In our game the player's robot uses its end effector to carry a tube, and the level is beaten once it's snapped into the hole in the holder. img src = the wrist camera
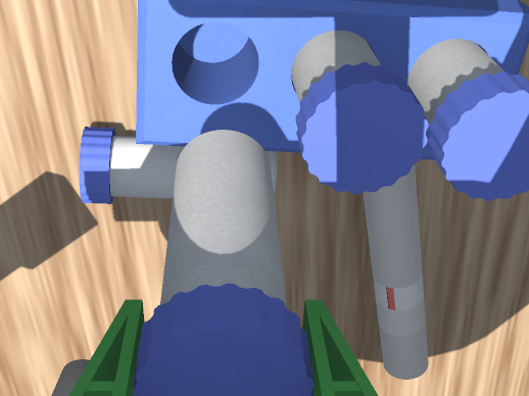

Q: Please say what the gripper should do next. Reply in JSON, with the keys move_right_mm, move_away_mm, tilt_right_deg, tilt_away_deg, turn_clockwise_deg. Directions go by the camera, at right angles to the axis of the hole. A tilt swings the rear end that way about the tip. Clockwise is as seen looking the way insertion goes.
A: {"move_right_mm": 0.0, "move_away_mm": -11.4, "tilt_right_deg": 2, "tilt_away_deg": 0, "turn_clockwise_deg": 0}
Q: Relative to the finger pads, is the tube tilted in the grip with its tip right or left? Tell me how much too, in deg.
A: 0 degrees
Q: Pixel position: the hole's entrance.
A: (215, 64)
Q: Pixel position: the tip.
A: (223, 169)
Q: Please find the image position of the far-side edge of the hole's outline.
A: (218, 104)
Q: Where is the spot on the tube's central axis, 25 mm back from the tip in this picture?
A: (223, 247)
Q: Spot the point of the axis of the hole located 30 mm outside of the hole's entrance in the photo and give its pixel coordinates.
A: (220, 128)
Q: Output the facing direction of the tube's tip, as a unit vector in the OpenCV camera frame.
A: [0.00, -0.54, 0.84]
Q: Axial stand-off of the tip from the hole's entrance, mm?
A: 24.6 mm
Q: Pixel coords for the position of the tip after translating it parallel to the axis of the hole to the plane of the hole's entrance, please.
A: (219, 113)
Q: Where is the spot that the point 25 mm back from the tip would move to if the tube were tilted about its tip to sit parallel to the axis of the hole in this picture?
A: (229, 247)
